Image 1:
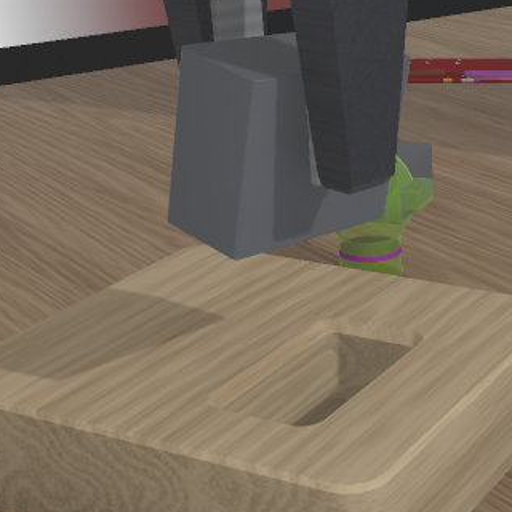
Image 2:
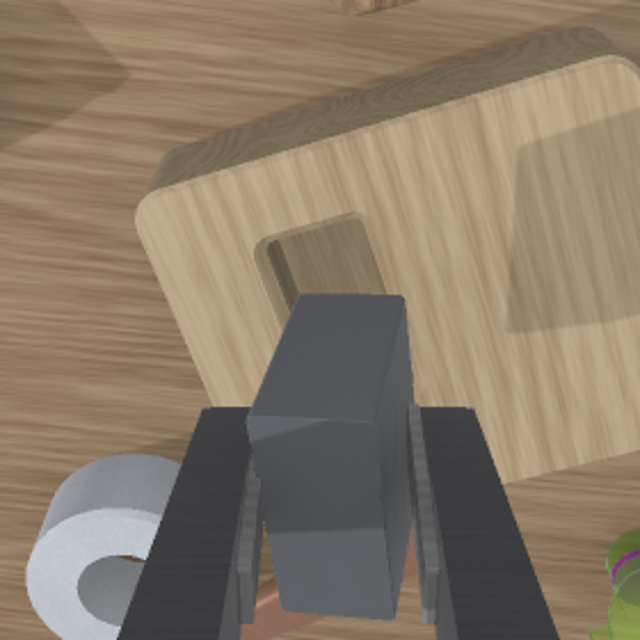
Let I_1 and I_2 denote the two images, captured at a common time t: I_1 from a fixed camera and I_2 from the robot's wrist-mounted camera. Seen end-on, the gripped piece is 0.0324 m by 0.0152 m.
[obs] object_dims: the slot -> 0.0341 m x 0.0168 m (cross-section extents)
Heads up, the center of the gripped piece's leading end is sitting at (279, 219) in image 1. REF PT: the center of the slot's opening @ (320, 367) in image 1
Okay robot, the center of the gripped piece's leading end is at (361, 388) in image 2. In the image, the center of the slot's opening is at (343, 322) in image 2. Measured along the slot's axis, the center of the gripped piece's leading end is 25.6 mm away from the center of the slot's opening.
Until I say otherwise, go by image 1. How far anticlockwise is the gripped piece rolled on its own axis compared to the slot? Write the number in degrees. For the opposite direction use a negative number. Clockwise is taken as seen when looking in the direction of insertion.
-11.9
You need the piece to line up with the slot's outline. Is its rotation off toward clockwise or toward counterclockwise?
It's off toward clockwise.
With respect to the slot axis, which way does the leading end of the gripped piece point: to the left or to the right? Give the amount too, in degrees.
Left, 11.1°
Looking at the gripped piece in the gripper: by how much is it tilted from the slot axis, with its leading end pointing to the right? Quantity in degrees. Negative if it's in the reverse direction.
-11.1
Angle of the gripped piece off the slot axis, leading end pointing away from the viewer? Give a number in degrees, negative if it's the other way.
5.5
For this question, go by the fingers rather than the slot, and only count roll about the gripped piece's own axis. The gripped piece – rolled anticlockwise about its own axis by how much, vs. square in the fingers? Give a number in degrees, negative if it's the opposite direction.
6.1
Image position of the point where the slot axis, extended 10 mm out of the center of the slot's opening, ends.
(316, 310)
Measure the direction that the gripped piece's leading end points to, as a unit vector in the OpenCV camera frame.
[-0.19, 0.86, 0.48]
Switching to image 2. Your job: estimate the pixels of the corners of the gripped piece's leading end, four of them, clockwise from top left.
(296, 292), (405, 294), (421, 476), (322, 471)
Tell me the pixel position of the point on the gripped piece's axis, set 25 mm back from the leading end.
(326, 516)
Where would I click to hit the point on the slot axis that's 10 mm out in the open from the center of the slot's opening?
(343, 353)
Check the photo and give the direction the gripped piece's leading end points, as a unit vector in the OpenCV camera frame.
[0.19, -0.47, 0.86]
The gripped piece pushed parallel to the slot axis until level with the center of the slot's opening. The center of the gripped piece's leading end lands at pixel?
(358, 302)
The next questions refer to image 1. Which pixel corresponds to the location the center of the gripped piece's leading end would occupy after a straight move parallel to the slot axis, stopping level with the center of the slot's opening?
(292, 370)
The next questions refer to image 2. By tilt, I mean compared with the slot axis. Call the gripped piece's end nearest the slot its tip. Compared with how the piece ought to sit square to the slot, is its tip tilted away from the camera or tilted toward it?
Toward it
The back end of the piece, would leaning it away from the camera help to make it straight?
No
